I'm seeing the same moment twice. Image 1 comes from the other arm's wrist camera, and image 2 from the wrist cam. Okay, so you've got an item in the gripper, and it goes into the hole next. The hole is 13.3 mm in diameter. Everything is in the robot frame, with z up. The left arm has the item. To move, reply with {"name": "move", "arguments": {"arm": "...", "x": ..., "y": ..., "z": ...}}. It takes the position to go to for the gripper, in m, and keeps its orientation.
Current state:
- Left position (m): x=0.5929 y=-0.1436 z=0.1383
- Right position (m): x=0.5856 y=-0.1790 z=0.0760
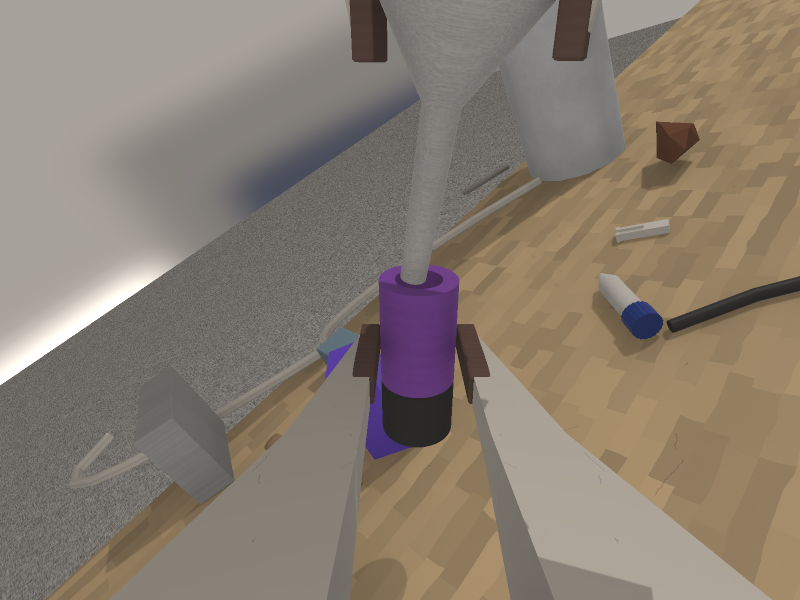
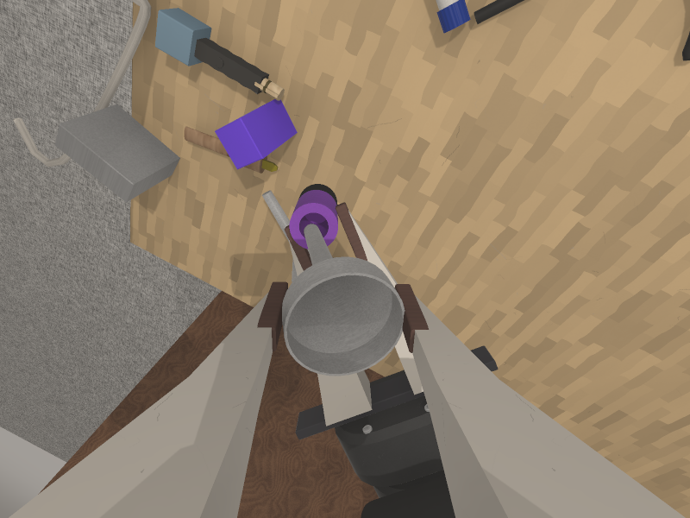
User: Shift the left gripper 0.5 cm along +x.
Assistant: {"name": "move", "arguments": {"arm": "left", "x": 0.5979, "y": -0.1436, "z": 0.1383}}
